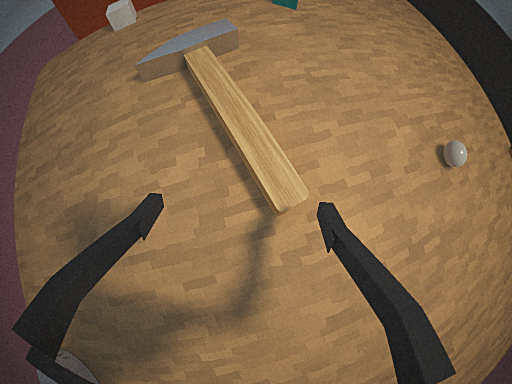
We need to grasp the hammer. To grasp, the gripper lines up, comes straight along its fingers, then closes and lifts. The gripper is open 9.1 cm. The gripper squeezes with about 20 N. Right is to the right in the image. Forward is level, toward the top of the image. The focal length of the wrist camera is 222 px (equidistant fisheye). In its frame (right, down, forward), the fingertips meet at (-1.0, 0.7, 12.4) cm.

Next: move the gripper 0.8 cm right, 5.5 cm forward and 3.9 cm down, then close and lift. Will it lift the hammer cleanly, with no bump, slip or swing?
No

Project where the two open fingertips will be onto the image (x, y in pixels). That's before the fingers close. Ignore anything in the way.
(197, 144) and (308, 149)
